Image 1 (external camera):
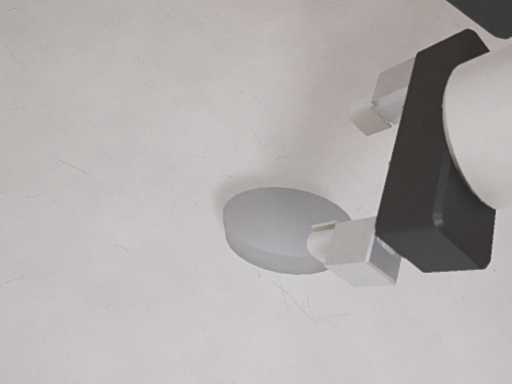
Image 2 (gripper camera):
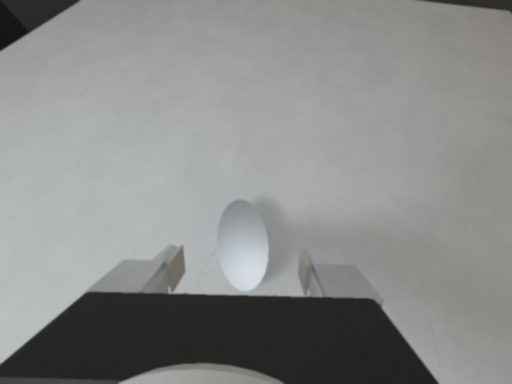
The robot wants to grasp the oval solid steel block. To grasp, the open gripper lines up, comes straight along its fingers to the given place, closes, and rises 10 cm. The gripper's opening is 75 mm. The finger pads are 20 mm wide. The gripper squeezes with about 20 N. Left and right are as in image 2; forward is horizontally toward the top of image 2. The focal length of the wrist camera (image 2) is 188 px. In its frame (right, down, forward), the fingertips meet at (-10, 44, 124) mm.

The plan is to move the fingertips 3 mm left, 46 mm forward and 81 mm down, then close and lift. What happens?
It's held firmly, and lifts cleanly.

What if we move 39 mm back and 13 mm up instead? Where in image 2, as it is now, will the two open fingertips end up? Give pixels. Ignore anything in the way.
(163, 335) and (311, 339)

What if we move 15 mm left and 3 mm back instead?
(161, 262) and (276, 265)
